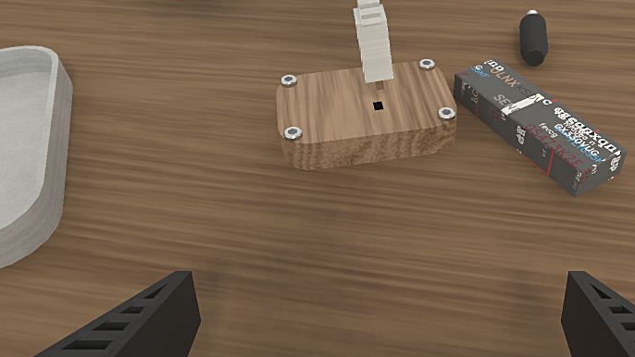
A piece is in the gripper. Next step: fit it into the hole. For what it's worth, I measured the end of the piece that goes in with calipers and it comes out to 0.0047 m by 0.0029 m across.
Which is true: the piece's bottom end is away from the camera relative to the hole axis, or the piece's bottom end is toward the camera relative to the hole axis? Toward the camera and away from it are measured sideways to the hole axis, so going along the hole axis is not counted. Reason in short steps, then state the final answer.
Tip at [379, 86], hole at [378, 105]
Gap along the axis ≈ 10.0 mm
Pushed straight in, it lands at [380, 108]
Its miss has a component of 2.7 px toward the camera
Scale that way ≈ 1.53 px/mm
Offset = 2.7 / 1.53 = 1.8 mm
Answer: Toward
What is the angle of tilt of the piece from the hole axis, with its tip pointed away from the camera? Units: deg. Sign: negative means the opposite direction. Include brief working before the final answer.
Tip at [379, 86]
30 mm back along its center line: [369, 10]
If it were straight, that would be at [375, 9]
The difference has a component of 0.3 px toward the camera
At about 1.42 px/mm, that's 0.3 / 1.42 = 0.2 mm
Its rear end leans asin(0.2 / 30) = 0° that way
Answer: 0
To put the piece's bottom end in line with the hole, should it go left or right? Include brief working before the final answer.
Tip at [379, 86], hole at [378, 105]
Gap along the axis ≈ 10.0 mm
Pushed straight in, it lands at [380, 108]
Its miss has a component of 2.5 px right
Scale that way ≈ 2.59 px/mm
Offset = 2.5 / 2.59 = 1.0 mm
Answer: Left
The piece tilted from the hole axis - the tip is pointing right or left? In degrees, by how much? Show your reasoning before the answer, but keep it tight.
Tip at [379, 86]
30 mm back along its center line: [369, 10]
If it were straight, that would be at [375, 9]
The difference has a component of 6.2 px left
At about 3.0 px/mm, that's 6.2 / 3.0 = 2.1 mm
Its rear end leans asin(2.1 / 30) = 4° that way, so its tip points right
Answer: Right, 4 degrees
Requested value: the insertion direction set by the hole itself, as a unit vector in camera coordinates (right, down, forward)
[0.02, 0.69, 0.72]
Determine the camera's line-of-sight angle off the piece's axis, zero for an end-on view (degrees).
56 degrees
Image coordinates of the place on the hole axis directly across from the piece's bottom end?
[376, 83]
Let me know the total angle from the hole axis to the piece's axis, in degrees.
4 degrees
